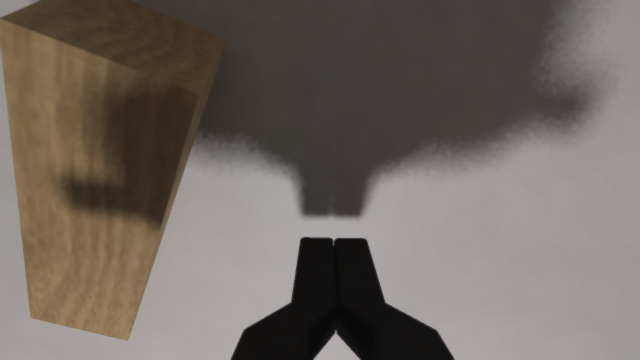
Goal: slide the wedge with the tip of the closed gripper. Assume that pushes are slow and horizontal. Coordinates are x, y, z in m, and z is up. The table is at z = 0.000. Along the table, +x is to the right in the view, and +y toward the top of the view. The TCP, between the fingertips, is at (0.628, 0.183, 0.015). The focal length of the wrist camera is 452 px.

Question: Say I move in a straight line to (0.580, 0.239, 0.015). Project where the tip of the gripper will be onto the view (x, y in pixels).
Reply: (115, 68)

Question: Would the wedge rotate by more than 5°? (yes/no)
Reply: yes
